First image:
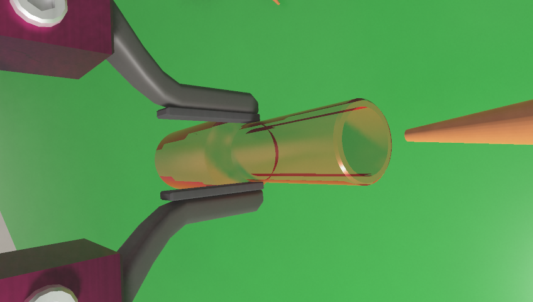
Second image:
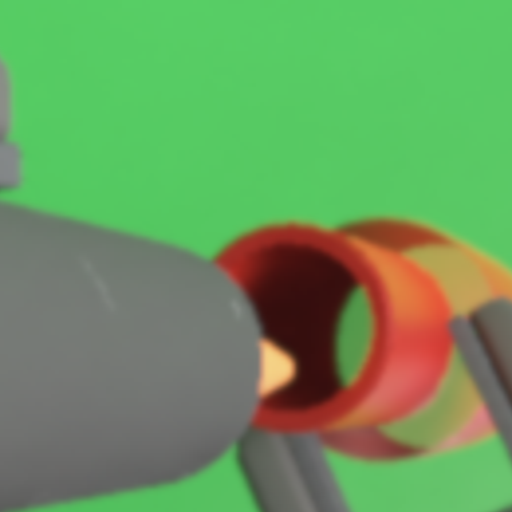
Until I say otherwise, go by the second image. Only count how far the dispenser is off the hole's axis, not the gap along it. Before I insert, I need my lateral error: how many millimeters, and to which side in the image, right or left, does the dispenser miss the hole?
1.2 mm, right
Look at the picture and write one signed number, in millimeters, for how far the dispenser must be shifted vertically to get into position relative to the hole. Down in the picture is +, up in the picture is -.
-2.6 mm
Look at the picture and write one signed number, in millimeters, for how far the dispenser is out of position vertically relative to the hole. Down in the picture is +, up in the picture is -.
+2.6 mm
